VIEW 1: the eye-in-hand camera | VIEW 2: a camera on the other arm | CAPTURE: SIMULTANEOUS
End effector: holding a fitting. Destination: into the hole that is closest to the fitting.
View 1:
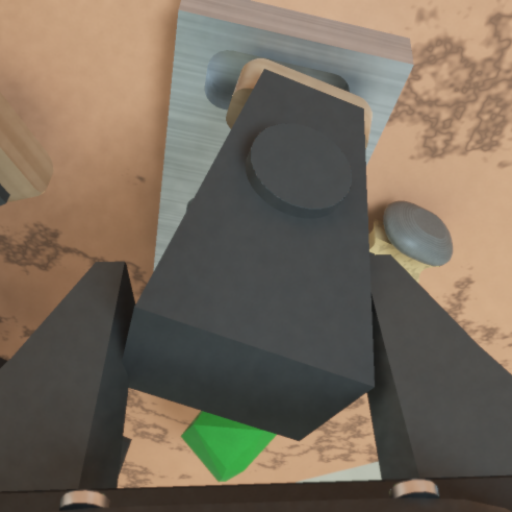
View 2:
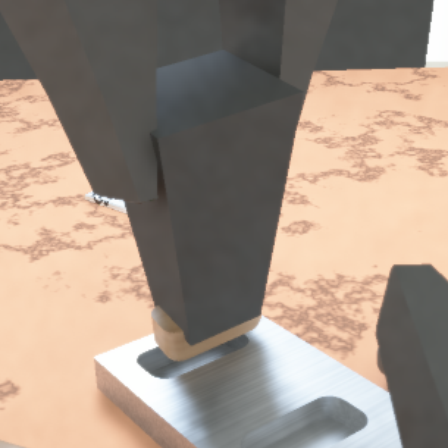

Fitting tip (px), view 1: (304, 100)
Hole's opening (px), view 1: (276, 92)
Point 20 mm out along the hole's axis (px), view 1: (271, 151)
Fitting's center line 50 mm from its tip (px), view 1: (255, 287)
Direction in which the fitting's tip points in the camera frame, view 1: [0.21, -0.83, 0.51]
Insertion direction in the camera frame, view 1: [0.07, -0.81, 0.58]
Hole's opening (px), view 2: (193, 349)
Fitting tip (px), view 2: (208, 332)
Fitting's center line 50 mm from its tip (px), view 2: (198, 168)
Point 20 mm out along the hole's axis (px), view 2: (192, 284)
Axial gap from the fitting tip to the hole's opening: 2.7 mm
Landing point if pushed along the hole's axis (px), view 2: (208, 340)
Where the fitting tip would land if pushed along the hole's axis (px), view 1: (304, 92)
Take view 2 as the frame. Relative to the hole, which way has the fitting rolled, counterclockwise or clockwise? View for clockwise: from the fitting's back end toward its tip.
Clockwise
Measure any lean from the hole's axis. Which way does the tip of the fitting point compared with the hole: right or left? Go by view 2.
Right
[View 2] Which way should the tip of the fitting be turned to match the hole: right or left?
Left
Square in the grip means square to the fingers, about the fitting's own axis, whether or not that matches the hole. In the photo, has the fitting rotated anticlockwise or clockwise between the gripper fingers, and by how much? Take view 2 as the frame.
It has rotated 16.4° clockwise between the fingers.
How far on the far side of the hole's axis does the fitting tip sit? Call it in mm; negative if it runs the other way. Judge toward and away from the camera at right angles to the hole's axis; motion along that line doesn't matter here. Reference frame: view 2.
4.7
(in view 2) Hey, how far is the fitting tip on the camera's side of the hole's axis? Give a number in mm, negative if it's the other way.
-4.7
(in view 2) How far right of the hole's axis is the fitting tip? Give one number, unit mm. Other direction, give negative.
4.1
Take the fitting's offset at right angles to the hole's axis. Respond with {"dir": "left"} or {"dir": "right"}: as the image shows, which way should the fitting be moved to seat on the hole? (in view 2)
{"dir": "left"}
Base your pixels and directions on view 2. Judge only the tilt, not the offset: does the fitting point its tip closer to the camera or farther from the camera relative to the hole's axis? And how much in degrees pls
Farther, 8.9 degrees
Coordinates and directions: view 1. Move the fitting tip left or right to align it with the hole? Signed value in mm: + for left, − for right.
6.3
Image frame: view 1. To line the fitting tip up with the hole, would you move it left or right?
Left
